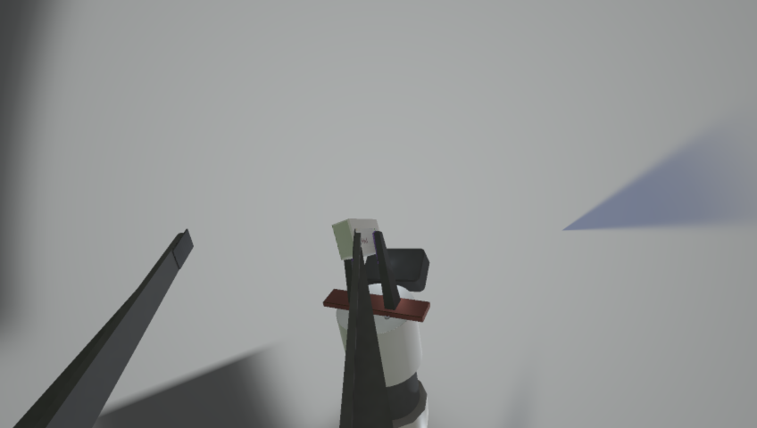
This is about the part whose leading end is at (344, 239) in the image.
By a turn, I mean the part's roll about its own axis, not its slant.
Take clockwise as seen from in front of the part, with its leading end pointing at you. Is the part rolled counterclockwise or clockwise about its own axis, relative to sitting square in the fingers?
Counterclockwise
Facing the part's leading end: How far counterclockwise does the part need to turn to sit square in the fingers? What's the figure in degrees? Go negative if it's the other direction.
-21
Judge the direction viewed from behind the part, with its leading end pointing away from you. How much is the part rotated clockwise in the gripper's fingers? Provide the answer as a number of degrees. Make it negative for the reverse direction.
21
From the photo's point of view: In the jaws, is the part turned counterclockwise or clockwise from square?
Counterclockwise
